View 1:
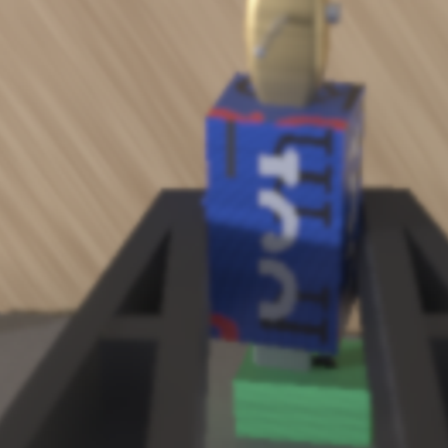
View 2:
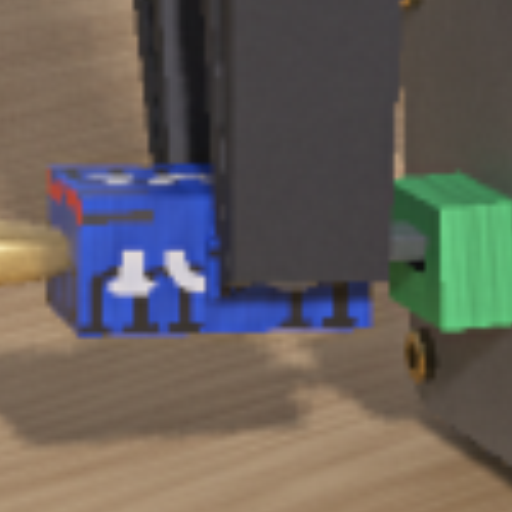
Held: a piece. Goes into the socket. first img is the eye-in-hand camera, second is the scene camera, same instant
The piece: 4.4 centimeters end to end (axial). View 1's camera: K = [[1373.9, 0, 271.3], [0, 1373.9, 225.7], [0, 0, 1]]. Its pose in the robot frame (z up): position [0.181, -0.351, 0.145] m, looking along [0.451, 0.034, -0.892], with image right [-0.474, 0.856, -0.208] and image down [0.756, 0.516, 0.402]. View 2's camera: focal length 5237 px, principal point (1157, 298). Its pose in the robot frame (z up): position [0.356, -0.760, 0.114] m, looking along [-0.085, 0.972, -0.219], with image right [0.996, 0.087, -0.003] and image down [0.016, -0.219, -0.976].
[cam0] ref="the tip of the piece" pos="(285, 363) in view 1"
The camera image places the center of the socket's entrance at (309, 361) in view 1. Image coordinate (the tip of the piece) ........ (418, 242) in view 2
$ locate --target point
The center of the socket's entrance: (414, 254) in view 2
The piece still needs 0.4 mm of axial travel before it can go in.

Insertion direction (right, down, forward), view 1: [0.04, 0.91, 0.40]
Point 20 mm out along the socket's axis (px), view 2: (182, 277)
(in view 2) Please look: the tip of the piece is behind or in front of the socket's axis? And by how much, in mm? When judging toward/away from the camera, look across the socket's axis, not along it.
2.6 mm in front
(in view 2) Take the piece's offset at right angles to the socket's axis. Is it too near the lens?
Yes
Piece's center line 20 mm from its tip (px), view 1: (286, 192)
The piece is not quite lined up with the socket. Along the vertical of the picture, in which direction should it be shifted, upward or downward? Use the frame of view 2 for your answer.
Downward
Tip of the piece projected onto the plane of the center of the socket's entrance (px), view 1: (285, 366)
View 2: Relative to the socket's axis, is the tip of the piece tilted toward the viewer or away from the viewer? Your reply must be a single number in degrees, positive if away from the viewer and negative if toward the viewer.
-2
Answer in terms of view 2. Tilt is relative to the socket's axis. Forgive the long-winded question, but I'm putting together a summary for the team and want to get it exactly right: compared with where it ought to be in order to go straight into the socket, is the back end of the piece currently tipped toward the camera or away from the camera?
Away
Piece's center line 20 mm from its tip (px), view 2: (181, 248)
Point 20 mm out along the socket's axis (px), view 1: (304, 185)
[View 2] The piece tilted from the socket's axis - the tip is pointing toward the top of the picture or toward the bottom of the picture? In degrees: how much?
4 degrees down
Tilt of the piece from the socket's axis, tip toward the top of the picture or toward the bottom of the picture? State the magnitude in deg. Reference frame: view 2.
4 degrees down
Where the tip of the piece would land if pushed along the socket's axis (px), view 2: (422, 242)
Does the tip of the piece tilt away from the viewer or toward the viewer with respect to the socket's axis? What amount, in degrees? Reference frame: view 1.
4 degrees away
